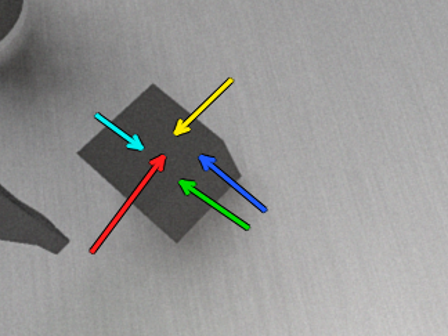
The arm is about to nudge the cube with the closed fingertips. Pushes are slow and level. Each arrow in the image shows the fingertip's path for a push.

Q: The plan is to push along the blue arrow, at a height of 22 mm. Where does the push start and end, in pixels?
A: From (264, 209) to (201, 157)

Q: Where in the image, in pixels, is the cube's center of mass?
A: (165, 165)

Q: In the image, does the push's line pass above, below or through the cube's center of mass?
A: Above it

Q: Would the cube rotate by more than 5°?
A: Yes.
